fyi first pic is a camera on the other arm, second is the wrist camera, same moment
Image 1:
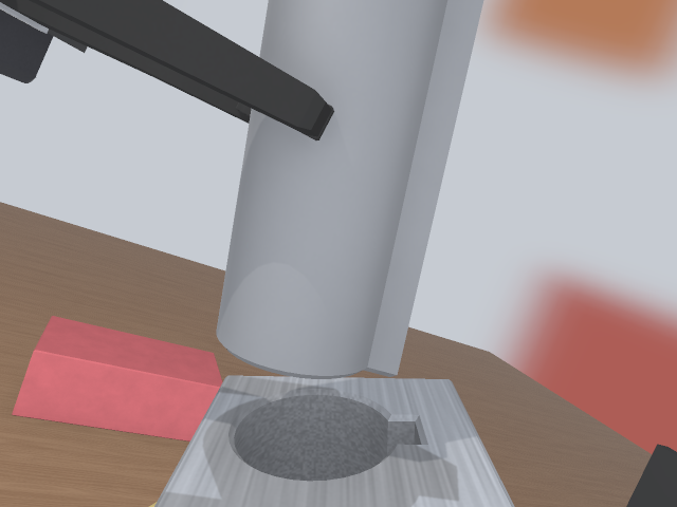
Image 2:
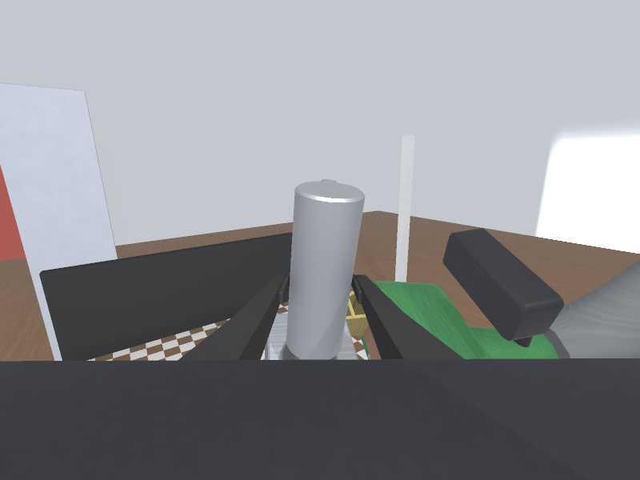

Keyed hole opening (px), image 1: [314, 427]
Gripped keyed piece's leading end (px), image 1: [295, 346]
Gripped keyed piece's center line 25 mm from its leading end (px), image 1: [319, 219]
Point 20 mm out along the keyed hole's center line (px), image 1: [315, 331]
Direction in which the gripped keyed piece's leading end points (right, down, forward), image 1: [-0.19, 0.97, 0.18]
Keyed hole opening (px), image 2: [309, 354]
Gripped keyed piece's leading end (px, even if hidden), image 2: [314, 341]
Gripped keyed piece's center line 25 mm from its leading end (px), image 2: [318, 304]
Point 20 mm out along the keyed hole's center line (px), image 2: [314, 332]
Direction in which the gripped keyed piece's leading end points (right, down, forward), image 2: [-0.09, 0.91, 0.41]
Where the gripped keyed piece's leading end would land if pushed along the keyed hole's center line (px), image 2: [310, 360]
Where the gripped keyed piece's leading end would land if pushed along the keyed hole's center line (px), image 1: [295, 425]
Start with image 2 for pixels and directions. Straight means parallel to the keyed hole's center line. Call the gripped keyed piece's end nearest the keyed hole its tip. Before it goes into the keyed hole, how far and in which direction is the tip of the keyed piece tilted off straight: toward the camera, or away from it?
9° toward the camera
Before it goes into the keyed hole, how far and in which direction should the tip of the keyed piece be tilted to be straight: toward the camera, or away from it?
9° away from the camera
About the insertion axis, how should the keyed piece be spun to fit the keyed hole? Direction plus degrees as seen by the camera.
CCW 11°
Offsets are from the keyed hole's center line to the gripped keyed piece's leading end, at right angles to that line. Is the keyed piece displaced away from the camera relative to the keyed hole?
No
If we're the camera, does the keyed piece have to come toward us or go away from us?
away from us
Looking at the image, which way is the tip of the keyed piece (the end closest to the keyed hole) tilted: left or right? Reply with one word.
right
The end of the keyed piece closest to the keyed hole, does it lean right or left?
It leans right.
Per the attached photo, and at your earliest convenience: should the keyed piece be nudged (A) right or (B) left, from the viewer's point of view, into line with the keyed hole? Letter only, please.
B
